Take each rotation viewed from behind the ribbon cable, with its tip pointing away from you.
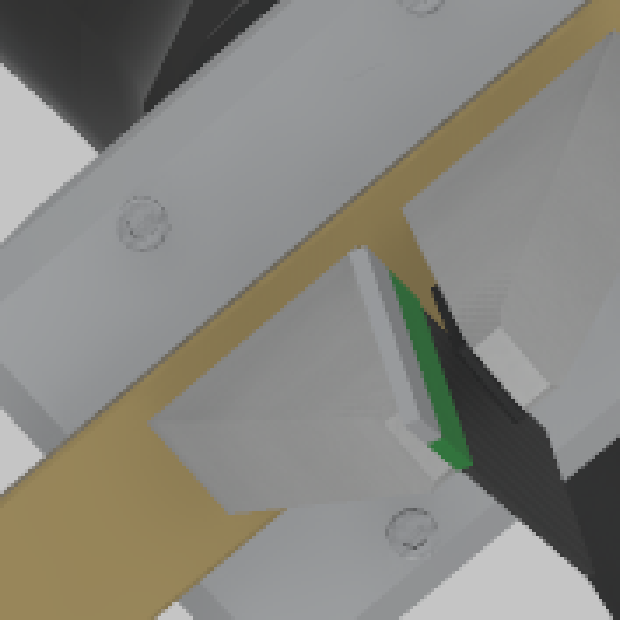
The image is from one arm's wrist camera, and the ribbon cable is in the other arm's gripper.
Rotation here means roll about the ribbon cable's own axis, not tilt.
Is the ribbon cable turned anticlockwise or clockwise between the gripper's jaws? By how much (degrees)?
anticlockwise, 18°
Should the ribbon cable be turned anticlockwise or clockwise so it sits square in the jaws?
clockwise
